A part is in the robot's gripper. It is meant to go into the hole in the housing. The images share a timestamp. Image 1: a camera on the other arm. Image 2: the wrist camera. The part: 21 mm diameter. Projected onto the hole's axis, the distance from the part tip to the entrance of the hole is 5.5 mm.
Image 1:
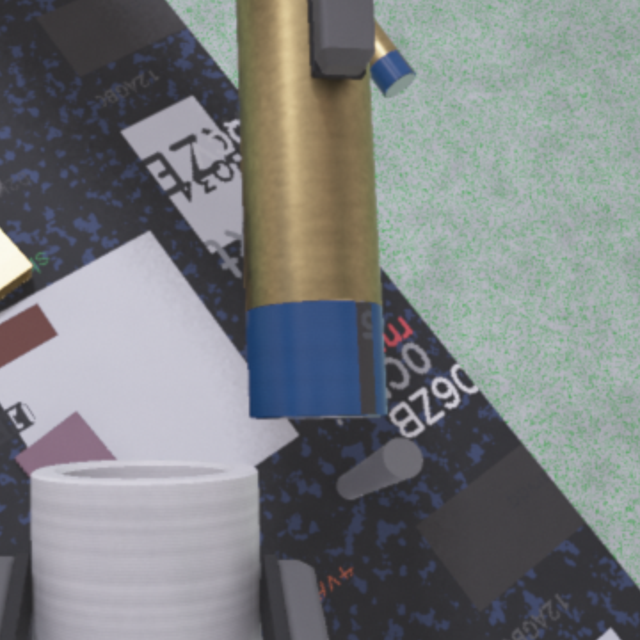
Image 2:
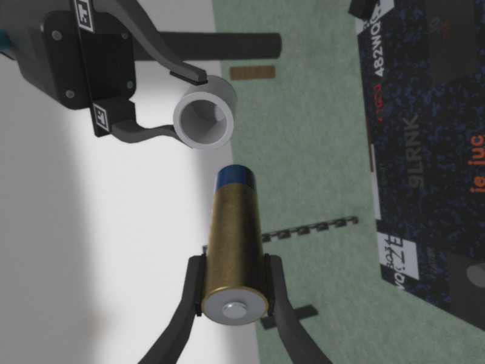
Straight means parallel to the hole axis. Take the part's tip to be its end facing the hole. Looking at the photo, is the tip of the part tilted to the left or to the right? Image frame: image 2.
To the left.

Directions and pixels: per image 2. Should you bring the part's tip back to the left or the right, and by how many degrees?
The right, 2°

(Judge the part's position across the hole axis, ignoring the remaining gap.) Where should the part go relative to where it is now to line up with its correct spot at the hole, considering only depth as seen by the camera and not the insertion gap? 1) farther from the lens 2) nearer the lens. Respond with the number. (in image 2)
2
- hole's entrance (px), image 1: (144, 468)
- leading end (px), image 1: (317, 418)
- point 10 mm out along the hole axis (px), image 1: (143, 392)
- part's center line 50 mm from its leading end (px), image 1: (304, 107)
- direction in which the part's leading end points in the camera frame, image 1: [0.02, 0.99, -0.10]
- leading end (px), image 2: (235, 181)
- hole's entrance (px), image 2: (203, 123)
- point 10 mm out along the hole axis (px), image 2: (200, 132)
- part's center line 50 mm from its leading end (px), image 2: (235, 257)
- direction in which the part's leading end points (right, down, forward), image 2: [-0.03, -0.56, 0.83]
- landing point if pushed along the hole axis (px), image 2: (236, 175)
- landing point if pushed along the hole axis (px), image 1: (318, 453)
